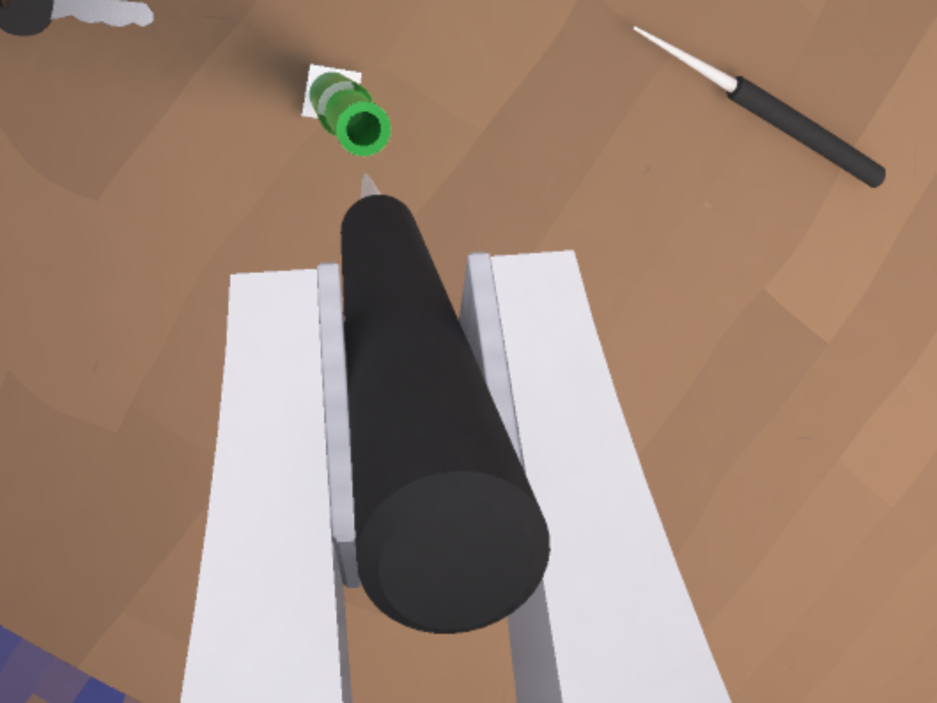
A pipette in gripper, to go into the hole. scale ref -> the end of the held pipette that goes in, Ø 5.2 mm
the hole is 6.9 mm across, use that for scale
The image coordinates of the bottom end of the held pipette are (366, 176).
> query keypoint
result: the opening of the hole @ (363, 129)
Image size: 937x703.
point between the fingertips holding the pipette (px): (401, 307)
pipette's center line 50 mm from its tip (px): (381, 242)
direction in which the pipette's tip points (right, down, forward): [-0.07, -0.18, 0.98]
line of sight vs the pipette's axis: 9°
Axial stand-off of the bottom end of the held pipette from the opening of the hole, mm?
Can't tell exactly when looking along the axis: probably 19 to 39 mm. A side view would help.
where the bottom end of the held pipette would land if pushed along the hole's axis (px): (352, 154)
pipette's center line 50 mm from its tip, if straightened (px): (404, 239)
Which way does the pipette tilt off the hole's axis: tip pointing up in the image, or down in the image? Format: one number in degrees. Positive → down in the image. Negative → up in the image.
0
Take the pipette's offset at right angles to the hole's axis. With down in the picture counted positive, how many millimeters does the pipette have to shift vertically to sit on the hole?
-5.1 mm
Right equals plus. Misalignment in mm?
-2.3 mm
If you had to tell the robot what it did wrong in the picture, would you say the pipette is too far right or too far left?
I'd say it's too far left.
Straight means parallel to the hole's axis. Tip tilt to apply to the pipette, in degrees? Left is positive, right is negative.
+3°
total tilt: 3°
